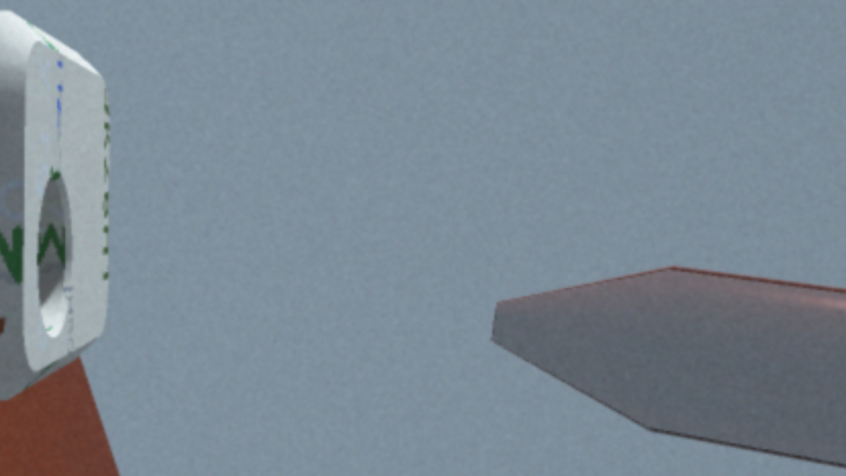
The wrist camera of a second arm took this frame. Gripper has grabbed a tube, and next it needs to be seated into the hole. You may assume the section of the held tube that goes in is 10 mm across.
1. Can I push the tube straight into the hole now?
Not yet. Tilt the tube's rear end 7.6 degrees toward the top of the picture and 8.3 degrees to the far side, pivoting on its tip. Shift the tube 3.6 mm toward the top of the picture and 0.6 mm to the far side. Then push it straight in.

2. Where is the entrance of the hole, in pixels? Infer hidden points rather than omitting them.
(55, 254)

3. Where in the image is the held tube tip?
(494, 321)

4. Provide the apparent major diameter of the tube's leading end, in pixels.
39 px

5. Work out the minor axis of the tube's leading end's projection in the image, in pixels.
1 px

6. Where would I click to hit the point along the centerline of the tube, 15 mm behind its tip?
(783, 368)

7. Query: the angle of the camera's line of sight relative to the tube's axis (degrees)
88.6 degrees

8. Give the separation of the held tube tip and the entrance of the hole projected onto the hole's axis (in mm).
28.3 mm

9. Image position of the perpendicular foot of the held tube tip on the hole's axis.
(492, 264)

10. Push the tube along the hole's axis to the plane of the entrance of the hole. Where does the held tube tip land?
(52, 304)
